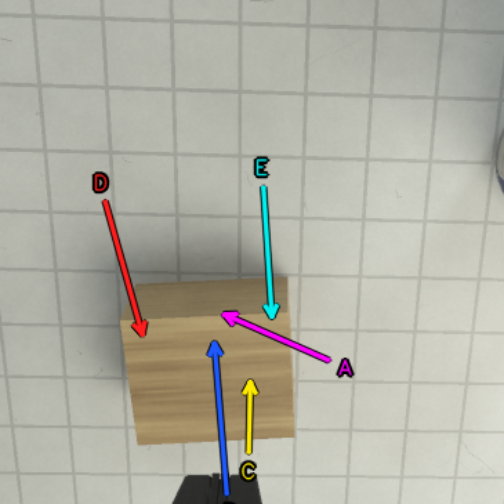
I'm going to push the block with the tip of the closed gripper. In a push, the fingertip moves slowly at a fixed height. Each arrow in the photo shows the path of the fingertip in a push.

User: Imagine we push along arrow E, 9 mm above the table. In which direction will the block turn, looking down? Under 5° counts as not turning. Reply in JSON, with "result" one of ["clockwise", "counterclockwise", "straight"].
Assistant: {"result": "clockwise"}
